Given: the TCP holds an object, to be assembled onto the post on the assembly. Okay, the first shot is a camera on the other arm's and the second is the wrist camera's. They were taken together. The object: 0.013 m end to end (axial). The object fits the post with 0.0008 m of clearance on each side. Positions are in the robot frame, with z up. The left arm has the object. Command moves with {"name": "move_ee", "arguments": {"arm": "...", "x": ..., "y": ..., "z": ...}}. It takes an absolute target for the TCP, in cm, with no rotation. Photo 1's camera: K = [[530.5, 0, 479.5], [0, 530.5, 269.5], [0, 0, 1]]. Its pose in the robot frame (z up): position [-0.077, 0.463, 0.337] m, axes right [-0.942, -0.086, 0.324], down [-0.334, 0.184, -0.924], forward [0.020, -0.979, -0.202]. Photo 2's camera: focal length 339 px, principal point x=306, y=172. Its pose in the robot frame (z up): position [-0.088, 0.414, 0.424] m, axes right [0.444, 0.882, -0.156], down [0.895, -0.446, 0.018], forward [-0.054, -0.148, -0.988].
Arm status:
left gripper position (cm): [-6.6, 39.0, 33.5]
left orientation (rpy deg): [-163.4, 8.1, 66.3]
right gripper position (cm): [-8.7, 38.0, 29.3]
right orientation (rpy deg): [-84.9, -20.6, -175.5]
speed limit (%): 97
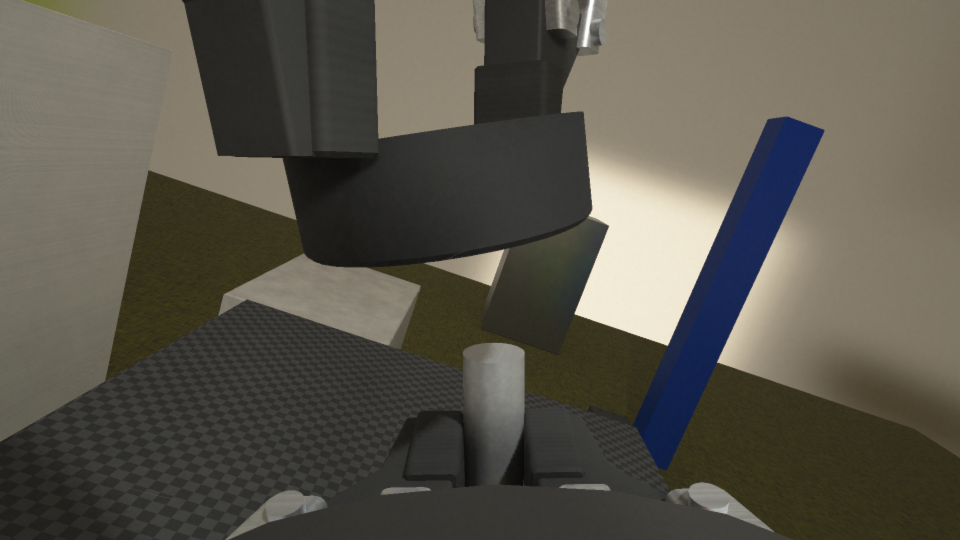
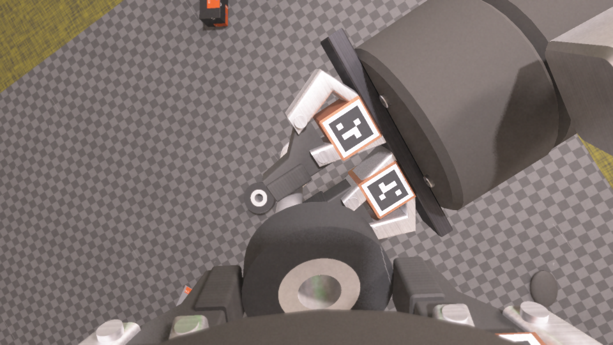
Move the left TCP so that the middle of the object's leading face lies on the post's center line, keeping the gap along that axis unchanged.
{"name": "move_ee", "arguments": {"arm": "left", "x": -7.1, "y": 38.4, "z": 33.7}}
